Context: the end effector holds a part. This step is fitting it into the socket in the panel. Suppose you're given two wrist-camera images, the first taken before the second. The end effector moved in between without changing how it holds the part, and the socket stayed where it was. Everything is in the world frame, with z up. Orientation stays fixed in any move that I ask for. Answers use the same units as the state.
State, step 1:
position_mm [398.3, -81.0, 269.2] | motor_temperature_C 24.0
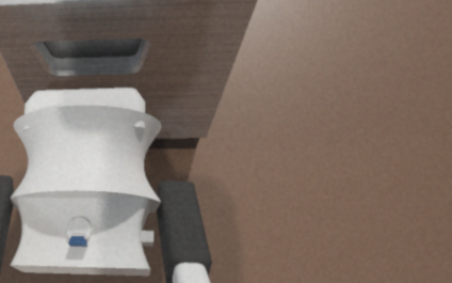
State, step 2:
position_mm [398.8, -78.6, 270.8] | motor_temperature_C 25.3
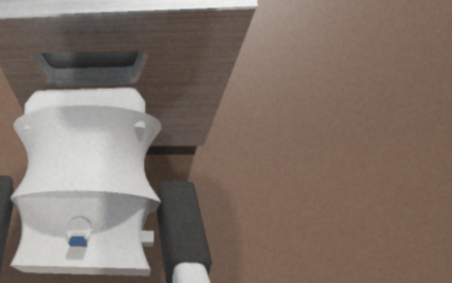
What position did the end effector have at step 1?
[398.3, -81.0, 269.2]
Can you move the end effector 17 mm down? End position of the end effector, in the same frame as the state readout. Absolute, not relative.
[398.8, -78.6, 253.8]
